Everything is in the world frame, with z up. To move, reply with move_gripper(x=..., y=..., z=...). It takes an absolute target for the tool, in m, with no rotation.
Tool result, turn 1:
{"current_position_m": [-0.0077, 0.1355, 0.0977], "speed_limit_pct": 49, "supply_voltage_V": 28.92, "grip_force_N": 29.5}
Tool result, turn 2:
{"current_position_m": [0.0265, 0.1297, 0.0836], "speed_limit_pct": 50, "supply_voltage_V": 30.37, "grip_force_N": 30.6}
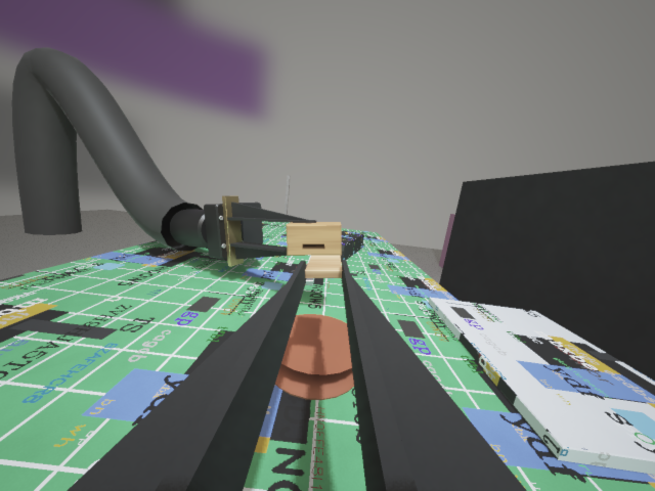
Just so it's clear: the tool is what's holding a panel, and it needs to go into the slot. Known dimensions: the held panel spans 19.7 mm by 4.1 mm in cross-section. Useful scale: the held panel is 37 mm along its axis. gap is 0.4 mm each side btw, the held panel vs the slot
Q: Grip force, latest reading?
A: 30.6 N
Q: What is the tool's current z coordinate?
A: 0.0836 m
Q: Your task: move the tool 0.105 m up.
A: move_gripper(x=0.0265, y=0.1297, z=0.1886)
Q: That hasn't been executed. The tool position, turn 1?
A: [-0.0077, 0.1355, 0.0977]
